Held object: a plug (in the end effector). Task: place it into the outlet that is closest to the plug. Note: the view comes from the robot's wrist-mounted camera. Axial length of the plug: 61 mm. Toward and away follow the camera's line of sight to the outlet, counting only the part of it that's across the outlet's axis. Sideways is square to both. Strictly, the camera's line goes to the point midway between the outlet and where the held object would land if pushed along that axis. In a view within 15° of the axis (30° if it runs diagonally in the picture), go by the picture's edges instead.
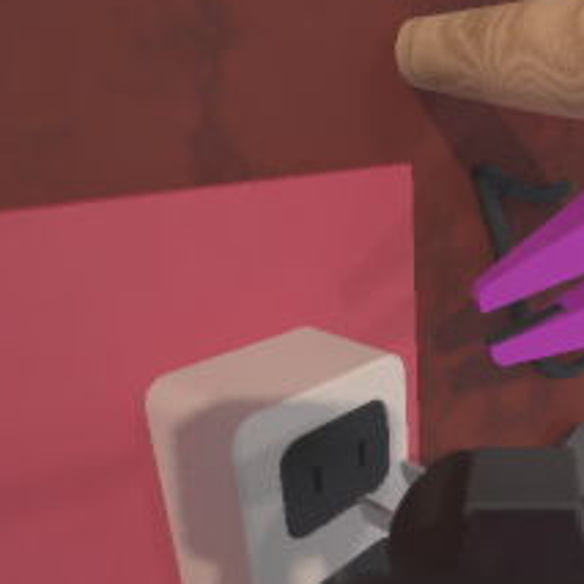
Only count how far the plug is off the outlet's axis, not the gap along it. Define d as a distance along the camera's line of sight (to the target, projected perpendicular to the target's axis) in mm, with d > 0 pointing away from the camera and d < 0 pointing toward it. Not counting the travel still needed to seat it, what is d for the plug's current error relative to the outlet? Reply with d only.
5.5
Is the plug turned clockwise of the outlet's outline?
No.
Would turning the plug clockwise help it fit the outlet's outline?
Yes.
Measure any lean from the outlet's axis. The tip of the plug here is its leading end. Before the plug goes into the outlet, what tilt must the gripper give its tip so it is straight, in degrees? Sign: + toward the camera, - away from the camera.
+5°
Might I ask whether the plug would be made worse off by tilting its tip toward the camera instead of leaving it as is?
No
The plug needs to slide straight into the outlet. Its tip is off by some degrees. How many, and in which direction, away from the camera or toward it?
5 degrees, away from the camera.
